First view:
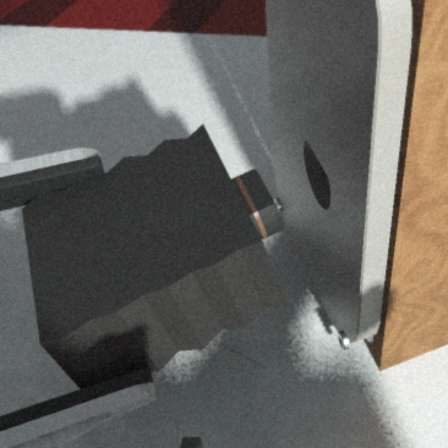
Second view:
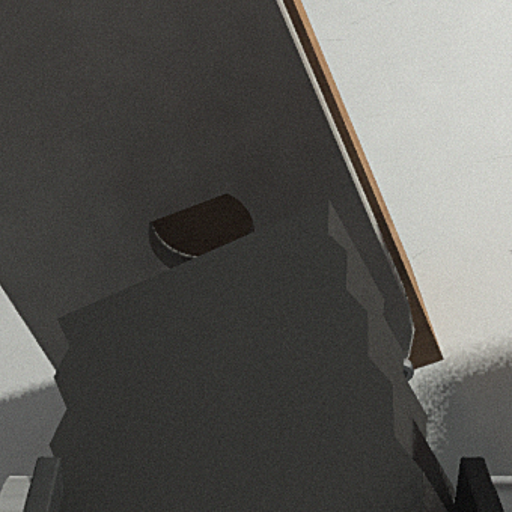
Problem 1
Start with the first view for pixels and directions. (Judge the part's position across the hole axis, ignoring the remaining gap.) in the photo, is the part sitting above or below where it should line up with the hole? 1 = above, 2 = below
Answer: 2
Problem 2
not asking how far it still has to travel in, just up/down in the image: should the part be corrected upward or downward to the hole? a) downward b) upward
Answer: b
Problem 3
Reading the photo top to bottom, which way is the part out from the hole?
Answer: Toward the bottom
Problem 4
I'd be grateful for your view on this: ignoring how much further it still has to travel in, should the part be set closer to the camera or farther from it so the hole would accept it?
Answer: farther
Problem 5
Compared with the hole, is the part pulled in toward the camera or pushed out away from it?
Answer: Pulled in
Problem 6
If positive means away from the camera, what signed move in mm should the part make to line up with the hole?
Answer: +2.0 mm
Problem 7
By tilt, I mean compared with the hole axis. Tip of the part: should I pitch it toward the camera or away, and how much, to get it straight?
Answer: Away, 6°
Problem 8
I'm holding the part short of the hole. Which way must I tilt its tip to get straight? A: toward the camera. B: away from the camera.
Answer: B
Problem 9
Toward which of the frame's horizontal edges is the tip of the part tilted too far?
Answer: Toward the top edge
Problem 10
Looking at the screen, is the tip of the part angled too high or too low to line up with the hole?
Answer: Too high
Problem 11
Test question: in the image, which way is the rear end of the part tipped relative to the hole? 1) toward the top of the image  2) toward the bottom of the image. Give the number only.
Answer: 2
